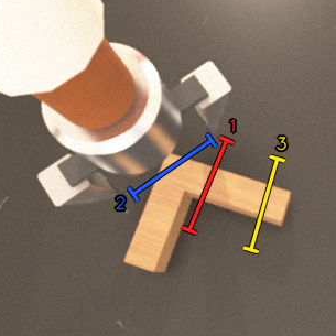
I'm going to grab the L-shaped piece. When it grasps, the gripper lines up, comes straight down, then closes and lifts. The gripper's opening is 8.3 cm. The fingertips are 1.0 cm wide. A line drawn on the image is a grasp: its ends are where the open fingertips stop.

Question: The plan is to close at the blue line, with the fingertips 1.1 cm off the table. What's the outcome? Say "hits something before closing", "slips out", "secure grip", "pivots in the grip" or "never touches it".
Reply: slips out
